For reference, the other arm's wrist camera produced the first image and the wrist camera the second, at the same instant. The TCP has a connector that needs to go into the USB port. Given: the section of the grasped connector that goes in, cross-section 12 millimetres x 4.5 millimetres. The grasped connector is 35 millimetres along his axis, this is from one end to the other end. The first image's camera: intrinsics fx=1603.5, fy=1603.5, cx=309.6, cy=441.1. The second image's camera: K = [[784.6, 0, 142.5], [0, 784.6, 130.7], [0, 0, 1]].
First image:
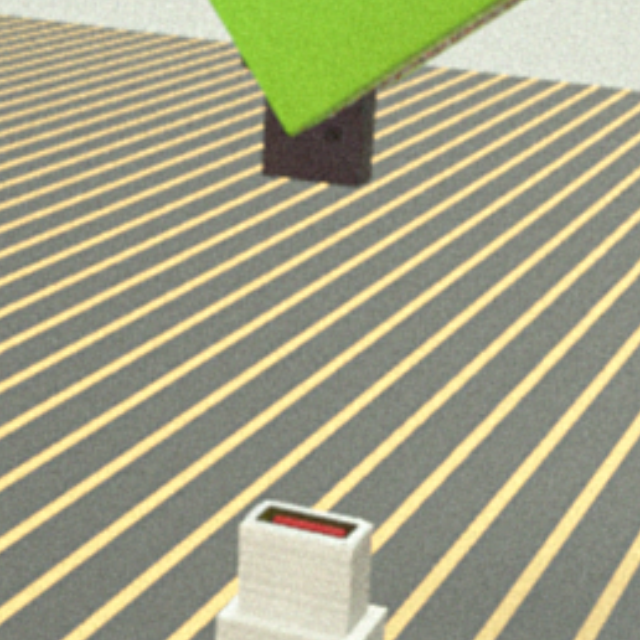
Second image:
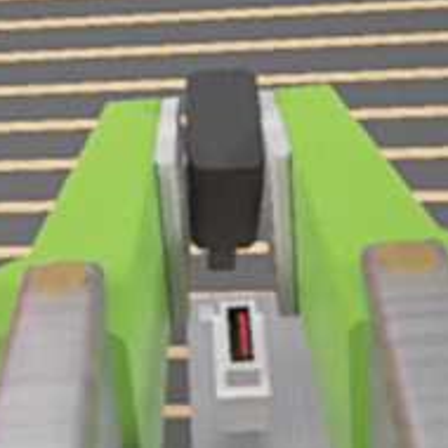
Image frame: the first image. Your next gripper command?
Tilt the connector's rear end 3 degrees toward the camera, pivoting on its leading end. Shift the connector 0.9 mm right and 3.0 mm away from the camera. Then push it straight in.
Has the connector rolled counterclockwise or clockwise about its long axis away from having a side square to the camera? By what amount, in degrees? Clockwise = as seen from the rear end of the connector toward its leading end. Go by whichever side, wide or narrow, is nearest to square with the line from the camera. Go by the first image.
Clockwise, 21 degrees
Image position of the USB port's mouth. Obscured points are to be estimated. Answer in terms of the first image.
(306, 522)
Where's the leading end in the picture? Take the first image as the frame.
(316, 179)
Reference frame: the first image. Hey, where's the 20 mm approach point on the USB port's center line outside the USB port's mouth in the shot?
(314, 375)
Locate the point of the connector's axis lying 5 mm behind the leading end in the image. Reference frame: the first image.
(318, 135)
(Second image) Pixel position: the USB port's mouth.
(239, 333)
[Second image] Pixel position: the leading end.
(219, 239)
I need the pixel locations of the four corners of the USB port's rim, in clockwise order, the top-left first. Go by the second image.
(225, 306), (249, 305), (254, 362), (229, 363)
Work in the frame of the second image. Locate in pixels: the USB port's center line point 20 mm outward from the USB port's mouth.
(239, 296)
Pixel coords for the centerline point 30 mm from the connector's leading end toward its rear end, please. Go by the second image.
(223, 138)
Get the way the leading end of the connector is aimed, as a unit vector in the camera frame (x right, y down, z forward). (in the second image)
[0.06, 0.58, 0.81]
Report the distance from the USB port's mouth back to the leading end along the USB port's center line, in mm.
45.0 mm
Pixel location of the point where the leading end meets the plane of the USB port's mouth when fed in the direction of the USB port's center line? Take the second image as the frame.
(225, 335)
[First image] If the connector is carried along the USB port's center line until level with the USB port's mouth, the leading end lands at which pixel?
(299, 532)
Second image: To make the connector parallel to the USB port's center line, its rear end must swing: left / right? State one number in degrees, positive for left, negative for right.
+3
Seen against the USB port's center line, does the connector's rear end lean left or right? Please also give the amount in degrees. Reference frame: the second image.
Right, 3 degrees
